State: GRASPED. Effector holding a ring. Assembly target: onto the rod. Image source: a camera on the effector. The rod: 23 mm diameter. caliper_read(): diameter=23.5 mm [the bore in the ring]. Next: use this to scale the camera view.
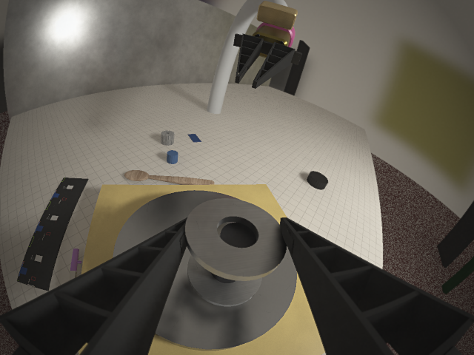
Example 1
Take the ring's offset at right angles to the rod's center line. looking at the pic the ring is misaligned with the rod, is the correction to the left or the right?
to the right

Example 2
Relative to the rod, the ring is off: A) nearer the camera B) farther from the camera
A

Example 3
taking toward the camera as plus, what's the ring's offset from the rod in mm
+3.8 mm

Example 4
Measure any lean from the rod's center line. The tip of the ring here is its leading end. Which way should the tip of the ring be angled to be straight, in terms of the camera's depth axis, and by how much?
Away from the camera, 3.9°

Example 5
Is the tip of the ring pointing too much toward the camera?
Yes

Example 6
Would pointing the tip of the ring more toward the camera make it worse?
Yes
